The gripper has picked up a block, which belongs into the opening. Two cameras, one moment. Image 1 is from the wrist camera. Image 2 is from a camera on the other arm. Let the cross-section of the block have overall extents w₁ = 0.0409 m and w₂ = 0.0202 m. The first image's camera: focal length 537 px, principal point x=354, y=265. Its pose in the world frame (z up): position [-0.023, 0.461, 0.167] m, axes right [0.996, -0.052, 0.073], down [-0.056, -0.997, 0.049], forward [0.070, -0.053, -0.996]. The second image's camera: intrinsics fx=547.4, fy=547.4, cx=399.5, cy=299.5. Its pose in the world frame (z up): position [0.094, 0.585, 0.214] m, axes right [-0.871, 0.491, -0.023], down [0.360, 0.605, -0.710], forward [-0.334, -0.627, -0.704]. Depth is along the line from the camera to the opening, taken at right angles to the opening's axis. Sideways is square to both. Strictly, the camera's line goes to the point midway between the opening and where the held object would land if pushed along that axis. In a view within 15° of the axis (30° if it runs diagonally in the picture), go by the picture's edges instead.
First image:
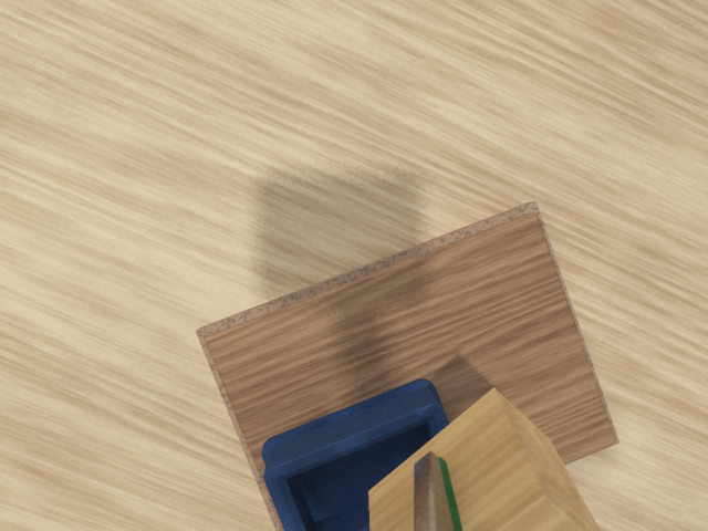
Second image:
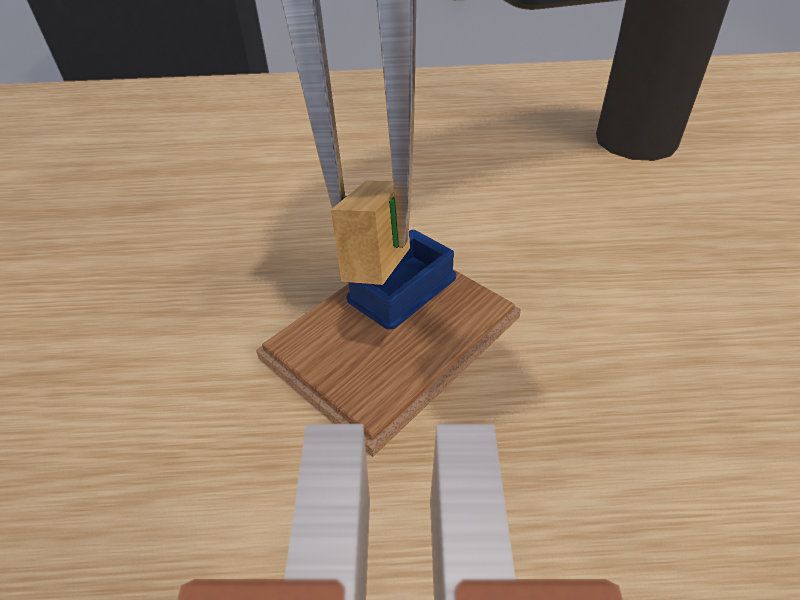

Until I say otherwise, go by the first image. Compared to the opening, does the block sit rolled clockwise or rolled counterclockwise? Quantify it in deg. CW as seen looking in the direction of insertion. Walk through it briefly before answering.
Across its leading end, its midline runs from x=396, y=512 to x=522, y=412
Matched to the opening, that would run from x=377, y=488 to x=539, y=440
So it's rolled about 26° counterclockwise
Final answer: Counterclockwise, 26 deg

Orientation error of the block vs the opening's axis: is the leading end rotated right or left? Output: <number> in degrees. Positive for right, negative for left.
+10

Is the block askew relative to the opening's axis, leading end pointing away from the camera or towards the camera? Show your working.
If it were straight, the block would be seen about 27° from end-on
It's seen about 40° from end-on
Its rear end leans 40 - 27 = 13° away from the camera, so its leading end points towards the camera
Final answer: Towards

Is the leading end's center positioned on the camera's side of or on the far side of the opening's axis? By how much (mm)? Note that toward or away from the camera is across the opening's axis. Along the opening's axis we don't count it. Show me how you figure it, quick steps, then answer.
The first image: leading end at x=457, y=464, opening at x=371, y=488
The second image: leading end at x=377, y=264, opening at x=401, y=262
Let g be the gap along the axis, d the offset away from the first image's camera, and s the offset to the right in the first image
s ≈ 22.7 mm
In the first image it looks -0.5 mm out along the axis: 0.44 g + 0.89 d - 0.15 s = -0.5
In the second image it looks -0.6 mm out along the axis: 0.76 g + 0.44 d - 0.48 s = -0.6
Solving: g = 16.3 mm, d = -4.8 mm
Final answer: Camera's side, 4.8 mm

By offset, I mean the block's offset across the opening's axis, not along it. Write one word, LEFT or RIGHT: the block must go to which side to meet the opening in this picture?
LEFT

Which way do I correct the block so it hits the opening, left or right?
left
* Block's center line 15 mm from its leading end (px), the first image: x=469, y=511
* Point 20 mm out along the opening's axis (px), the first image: x=380, y=528
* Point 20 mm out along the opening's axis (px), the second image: x=400, y=232
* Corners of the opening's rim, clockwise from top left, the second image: x=359, y=273, x=413, y=235, x=442, y=251, x=388, y=292
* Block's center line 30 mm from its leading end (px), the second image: x=370, y=204
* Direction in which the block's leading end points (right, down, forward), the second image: [0.08, 0.87, 0.48]
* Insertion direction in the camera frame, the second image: [0.02, 0.71, 0.70]
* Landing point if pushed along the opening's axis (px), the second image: x=379, y=289
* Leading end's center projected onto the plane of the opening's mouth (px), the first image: x=441, y=439

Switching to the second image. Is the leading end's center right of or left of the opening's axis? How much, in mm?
Left, 12.2 mm

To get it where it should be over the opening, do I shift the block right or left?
right
